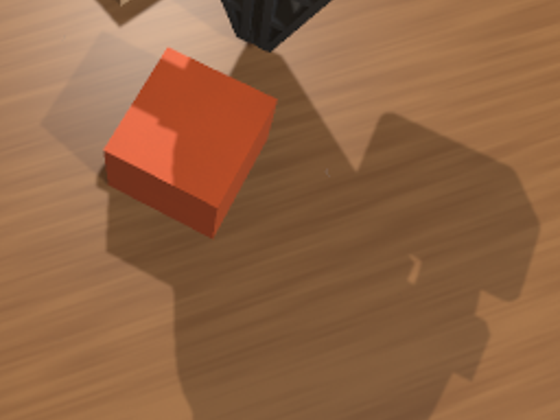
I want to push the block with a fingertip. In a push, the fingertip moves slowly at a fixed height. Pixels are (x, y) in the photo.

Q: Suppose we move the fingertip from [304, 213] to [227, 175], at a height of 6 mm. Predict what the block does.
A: It slides along with almost no turn.
